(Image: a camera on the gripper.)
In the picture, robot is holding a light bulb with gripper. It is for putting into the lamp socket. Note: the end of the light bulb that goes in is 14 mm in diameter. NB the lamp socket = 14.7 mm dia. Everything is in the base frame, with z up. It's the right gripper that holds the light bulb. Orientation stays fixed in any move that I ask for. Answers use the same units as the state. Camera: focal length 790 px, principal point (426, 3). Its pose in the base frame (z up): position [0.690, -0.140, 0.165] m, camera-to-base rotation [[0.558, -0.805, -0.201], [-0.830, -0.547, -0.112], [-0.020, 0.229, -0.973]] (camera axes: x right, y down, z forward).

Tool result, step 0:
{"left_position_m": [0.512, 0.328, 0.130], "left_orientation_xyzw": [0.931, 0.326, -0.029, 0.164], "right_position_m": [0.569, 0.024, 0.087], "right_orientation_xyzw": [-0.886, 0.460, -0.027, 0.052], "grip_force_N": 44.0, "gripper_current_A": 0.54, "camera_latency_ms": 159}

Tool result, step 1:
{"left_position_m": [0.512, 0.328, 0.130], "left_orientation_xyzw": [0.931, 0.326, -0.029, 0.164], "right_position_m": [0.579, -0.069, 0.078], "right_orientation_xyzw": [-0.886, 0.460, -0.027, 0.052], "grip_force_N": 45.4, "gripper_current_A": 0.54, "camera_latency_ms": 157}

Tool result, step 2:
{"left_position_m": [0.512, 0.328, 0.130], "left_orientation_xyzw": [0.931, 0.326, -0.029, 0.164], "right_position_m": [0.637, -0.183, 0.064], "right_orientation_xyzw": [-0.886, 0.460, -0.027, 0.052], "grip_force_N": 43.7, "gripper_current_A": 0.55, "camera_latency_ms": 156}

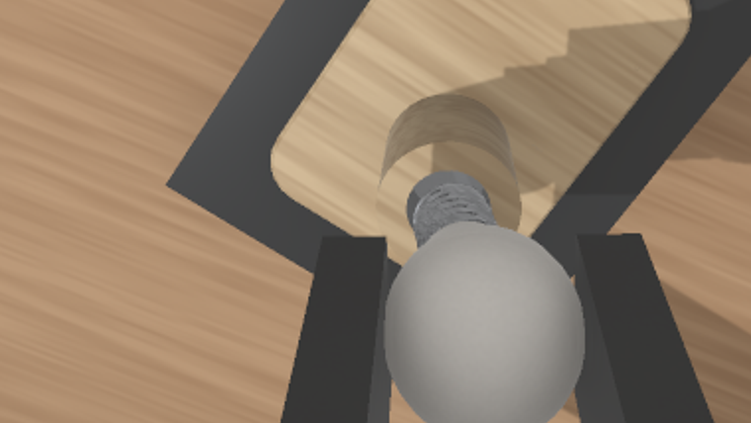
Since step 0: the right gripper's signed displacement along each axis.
[0.068, -0.207, -0.023]
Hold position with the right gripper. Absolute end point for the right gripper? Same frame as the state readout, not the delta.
[0.637, -0.183, 0.064]
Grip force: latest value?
43.7 N
